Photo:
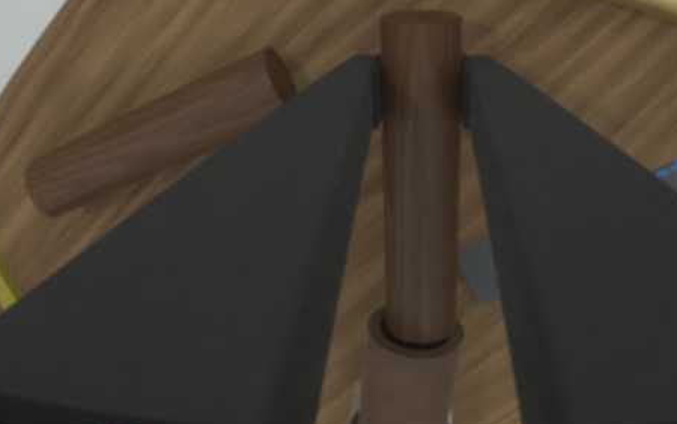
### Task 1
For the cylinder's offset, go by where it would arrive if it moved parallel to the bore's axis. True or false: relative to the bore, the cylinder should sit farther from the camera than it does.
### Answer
False

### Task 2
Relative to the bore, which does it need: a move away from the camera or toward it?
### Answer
toward

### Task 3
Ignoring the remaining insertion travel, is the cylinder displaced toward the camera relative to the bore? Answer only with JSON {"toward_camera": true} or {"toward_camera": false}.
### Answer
{"toward_camera": false}

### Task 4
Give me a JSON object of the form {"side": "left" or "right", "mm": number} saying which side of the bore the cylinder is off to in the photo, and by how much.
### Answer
{"side": "right", "mm": 1.2}

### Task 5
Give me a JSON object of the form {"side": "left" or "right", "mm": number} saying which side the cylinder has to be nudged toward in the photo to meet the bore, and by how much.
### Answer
{"side": "left", "mm": 1.2}

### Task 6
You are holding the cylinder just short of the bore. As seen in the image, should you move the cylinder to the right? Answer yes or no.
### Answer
No

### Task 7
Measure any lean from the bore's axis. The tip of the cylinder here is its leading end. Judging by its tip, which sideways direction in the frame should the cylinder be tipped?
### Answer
Left
